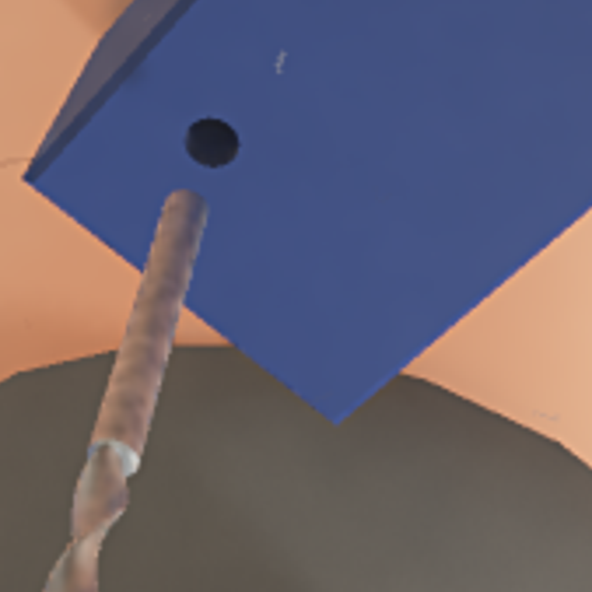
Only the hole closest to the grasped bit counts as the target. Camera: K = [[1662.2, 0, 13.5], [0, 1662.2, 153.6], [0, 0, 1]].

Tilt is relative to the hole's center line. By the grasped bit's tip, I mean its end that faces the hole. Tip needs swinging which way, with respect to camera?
Away from the camera.
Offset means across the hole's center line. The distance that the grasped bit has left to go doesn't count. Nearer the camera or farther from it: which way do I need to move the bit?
Nearer the camera.
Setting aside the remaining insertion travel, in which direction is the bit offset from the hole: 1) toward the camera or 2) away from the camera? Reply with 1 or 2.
2
